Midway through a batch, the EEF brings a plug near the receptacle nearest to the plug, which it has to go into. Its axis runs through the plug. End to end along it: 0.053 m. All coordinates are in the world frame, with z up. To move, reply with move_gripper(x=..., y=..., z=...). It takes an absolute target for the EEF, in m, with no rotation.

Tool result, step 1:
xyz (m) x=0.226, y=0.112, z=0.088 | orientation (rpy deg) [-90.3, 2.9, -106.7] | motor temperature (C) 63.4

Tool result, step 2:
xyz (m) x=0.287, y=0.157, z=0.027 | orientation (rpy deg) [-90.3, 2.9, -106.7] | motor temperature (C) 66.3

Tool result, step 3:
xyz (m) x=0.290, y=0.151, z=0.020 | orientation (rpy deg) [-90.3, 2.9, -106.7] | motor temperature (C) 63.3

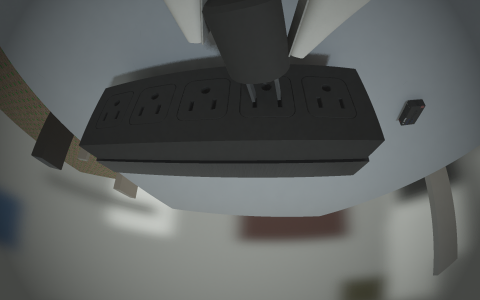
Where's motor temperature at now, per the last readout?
63.3 C
